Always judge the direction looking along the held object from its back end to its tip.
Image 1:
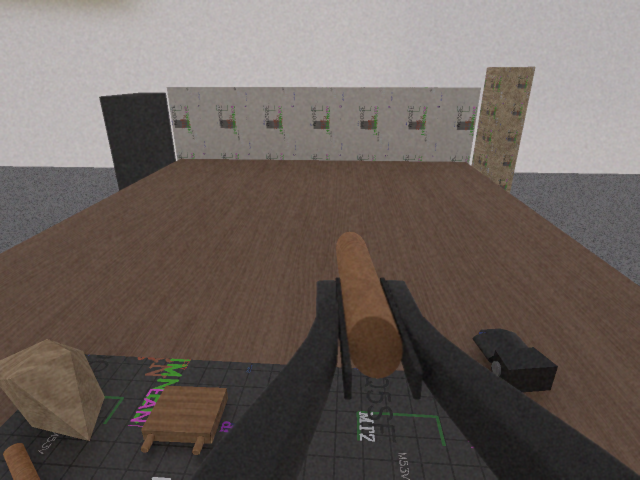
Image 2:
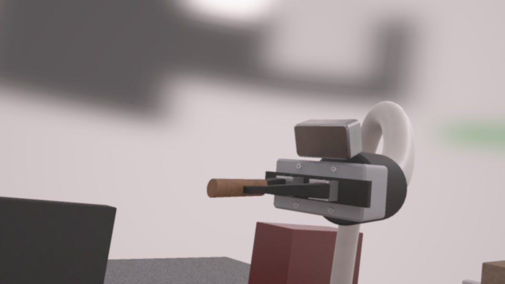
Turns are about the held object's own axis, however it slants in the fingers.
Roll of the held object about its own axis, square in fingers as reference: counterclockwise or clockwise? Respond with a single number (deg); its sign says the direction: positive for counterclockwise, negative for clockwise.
15

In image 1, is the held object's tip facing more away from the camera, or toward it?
Away
